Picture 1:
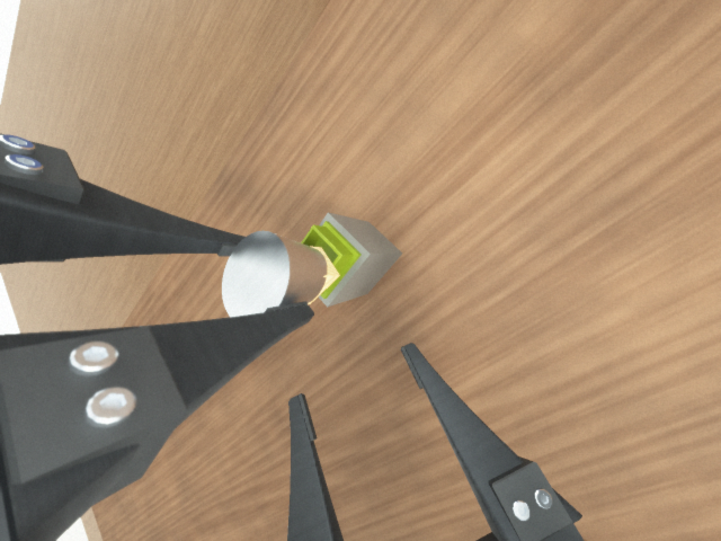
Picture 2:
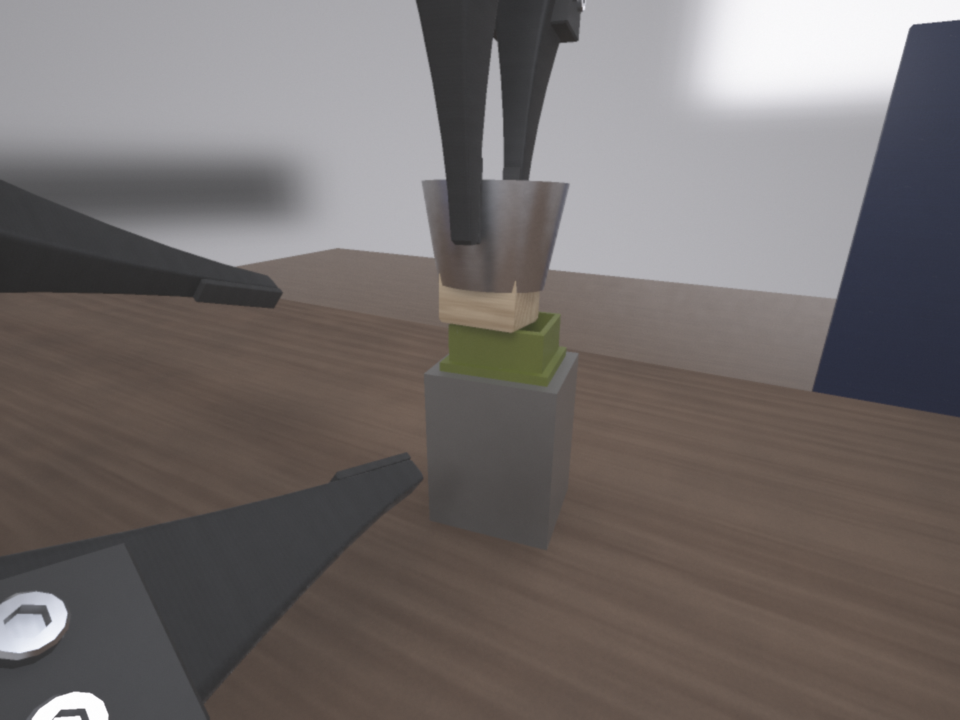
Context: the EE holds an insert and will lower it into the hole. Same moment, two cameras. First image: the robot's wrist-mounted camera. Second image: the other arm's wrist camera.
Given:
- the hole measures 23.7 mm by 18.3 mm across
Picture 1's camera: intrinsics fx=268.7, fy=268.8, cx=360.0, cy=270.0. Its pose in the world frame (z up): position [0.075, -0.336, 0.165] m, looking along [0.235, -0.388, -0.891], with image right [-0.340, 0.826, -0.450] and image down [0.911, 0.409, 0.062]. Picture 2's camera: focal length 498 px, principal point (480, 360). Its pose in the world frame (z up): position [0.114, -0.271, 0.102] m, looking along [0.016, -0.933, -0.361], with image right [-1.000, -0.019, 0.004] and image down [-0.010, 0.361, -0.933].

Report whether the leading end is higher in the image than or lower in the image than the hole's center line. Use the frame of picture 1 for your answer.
lower
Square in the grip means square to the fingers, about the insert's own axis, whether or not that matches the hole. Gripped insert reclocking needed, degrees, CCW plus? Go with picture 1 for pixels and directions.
+8°
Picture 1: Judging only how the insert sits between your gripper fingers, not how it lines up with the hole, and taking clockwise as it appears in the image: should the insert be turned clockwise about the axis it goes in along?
No
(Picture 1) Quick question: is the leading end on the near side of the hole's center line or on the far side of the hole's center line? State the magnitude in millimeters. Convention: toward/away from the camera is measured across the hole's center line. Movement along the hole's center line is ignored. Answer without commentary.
3 mm to the near side
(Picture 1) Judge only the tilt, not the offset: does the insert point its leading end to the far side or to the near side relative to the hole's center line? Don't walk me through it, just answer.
near side
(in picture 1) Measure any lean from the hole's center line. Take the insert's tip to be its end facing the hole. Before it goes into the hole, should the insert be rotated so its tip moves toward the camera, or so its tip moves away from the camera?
It should be rotated so its tip moves away from the camera.
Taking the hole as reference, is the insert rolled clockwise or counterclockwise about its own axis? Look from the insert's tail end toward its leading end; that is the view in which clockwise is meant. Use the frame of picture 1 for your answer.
clockwise
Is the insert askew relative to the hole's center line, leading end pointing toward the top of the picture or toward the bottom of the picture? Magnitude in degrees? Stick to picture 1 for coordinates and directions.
3° down
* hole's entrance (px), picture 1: (311, 261)
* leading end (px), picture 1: (317, 276)
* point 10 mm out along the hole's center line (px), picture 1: (297, 261)
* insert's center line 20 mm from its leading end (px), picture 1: (285, 277)
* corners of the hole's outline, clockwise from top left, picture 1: (312, 228), (338, 255), (310, 292), (287, 266)
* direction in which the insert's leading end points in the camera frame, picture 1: [0.50, -0.02, 0.87]
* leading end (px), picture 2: (489, 321)
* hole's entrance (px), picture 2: (506, 318)
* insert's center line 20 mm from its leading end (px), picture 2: (491, 245)
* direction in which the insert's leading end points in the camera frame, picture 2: [-0.03, 0.95, 0.30]
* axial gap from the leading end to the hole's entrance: 1 mm
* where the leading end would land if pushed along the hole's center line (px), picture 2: (489, 324)
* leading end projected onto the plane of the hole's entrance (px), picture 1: (318, 276)
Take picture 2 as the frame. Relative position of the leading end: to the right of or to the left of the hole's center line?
left
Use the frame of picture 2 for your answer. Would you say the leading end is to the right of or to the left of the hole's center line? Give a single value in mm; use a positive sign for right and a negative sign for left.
-5
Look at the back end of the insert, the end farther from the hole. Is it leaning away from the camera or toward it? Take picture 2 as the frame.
Away
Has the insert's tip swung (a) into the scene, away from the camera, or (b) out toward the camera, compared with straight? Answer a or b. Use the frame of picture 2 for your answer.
b
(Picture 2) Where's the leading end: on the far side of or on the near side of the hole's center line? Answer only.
near side
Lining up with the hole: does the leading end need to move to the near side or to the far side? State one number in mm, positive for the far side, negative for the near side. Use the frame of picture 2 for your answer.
6
